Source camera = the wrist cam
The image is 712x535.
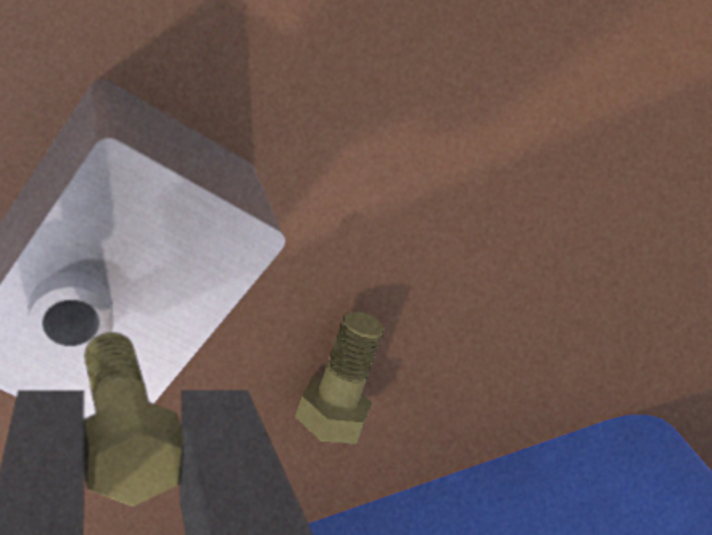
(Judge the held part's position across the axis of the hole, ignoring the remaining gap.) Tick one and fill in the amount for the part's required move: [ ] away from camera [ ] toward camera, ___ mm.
Toward camera, 3.4 mm

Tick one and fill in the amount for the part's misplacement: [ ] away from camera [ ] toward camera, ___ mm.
Away from camera, 3.4 mm

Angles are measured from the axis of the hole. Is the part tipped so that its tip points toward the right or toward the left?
Its tip points toward the left.

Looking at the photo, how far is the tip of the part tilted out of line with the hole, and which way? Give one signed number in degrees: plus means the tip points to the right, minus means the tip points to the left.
-6°
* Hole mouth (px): [70, 323]
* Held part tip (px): [109, 351]
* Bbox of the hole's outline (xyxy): [42, 299, 99, 346]
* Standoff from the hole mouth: 5.0 mm
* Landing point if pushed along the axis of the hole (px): [107, 335]
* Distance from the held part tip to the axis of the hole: 7.8 mm
